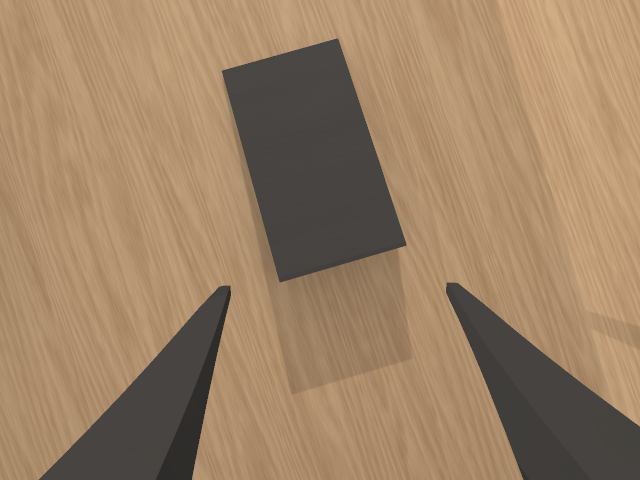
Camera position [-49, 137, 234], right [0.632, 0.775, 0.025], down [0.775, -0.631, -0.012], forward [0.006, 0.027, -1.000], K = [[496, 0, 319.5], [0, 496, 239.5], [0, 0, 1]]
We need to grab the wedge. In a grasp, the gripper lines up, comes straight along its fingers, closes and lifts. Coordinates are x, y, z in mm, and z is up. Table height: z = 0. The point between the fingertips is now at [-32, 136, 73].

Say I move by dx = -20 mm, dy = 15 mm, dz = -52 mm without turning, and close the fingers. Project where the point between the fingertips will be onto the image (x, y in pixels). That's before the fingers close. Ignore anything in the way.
[329, 219]

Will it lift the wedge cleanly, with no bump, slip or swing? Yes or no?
No
